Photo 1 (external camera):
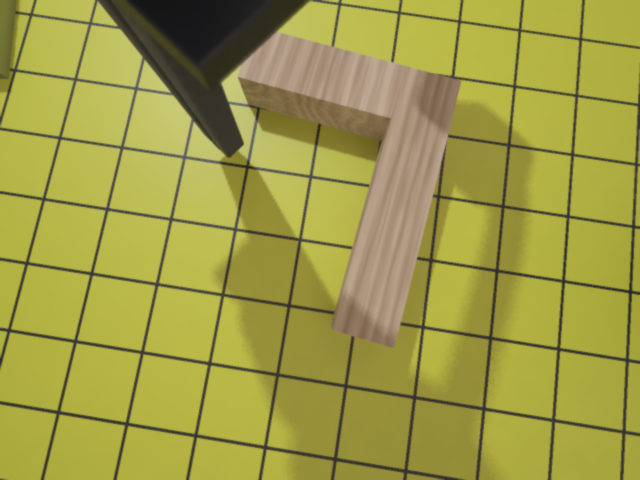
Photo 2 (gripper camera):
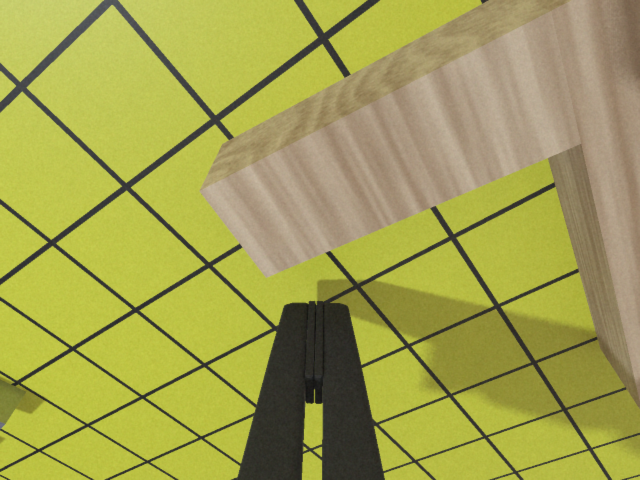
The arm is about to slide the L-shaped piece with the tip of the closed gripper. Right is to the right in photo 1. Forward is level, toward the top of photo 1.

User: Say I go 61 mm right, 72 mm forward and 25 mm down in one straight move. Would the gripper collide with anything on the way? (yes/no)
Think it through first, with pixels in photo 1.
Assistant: Path of the gripper's tip: (224, 139) to (348, 35)
Height above the table: 13 mm to -12 mm
After 19 mm, a finger hits the L-shaped piece at (237, 76).
Answer: yes
